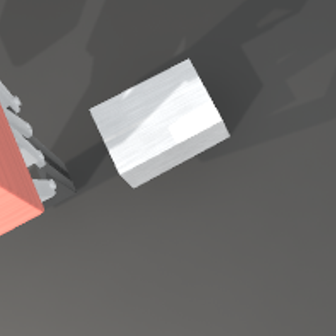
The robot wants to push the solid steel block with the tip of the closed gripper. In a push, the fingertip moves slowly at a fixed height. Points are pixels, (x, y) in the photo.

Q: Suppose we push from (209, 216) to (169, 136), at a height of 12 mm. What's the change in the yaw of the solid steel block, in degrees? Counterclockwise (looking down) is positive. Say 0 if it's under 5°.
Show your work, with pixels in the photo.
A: In the photo, it goes mostly up.
The center of mass is at (161, 123).
The push's line passes through the center of mass.
Pushing up, through the center of mass, slides it with almost no turn.
Answer: 0
